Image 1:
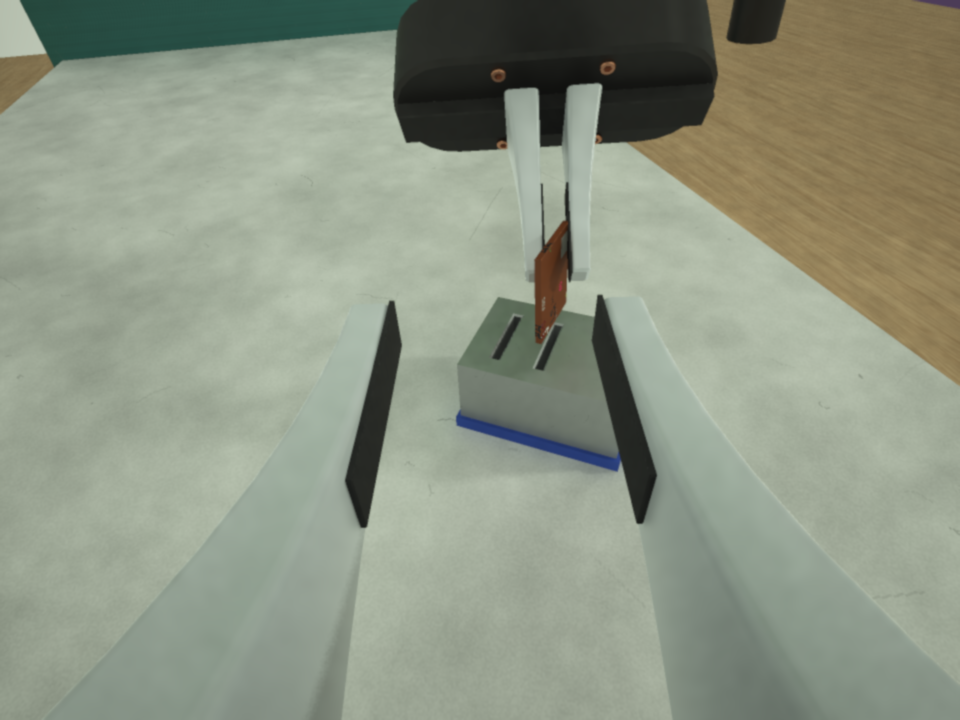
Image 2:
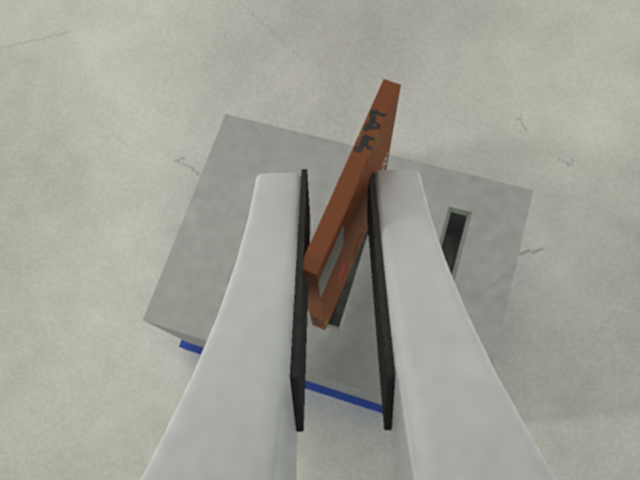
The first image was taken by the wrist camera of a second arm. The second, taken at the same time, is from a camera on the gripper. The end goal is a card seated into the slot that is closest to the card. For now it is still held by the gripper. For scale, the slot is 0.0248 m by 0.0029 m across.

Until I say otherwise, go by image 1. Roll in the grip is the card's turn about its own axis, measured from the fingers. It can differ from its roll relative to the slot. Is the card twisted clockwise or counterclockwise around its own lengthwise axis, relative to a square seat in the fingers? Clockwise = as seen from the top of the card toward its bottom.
clockwise
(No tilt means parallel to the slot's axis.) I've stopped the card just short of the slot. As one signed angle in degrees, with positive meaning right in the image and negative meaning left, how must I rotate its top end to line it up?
3°
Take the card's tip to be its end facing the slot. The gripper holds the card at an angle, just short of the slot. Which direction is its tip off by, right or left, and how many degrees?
Right, 3 degrees
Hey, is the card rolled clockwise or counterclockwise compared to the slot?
clockwise
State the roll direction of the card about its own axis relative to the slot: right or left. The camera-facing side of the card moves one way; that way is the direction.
left
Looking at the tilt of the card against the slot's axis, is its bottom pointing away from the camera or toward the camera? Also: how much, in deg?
away, 1°
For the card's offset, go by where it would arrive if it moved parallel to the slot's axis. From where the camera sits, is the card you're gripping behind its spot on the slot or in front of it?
Behind
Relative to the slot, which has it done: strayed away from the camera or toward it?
away
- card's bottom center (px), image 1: (551, 322)
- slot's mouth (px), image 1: (549, 345)
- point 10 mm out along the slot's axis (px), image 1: (551, 322)
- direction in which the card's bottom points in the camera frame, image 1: [0.08, 0.73, 0.68]
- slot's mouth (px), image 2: (352, 254)
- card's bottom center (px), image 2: (348, 257)
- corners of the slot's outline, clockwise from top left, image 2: (364, 187), (380, 192), (338, 326), (322, 321)
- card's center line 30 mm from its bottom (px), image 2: (351, 179)
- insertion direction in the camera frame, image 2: [0.09, 0.31, 0.95]
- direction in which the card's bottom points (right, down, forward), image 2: [0.03, 0.31, 0.95]
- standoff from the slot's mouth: 8 mm
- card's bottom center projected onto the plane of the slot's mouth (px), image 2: (350, 270)
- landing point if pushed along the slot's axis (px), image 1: (549, 340)
